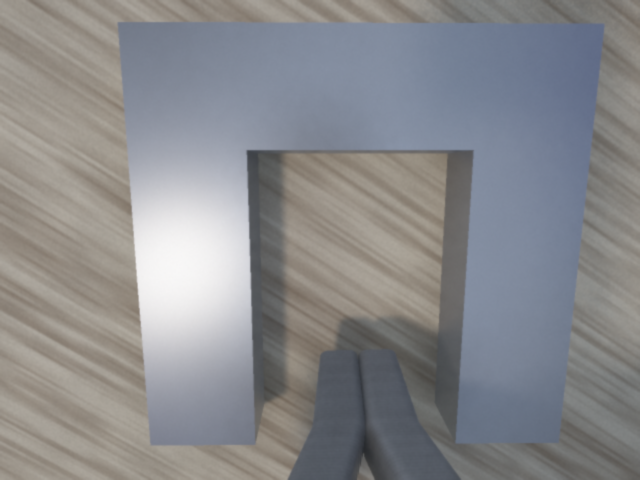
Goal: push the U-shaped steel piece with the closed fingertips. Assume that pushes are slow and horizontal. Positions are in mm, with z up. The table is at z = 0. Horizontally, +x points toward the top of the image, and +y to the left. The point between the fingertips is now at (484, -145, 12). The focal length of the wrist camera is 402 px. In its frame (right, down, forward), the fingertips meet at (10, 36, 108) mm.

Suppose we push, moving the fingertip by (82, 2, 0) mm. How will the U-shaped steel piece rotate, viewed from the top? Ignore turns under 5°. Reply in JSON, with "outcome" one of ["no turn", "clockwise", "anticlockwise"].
{"outcome": "no turn"}

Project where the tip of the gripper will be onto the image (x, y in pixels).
(355, 47)

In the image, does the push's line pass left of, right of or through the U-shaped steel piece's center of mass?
Through it
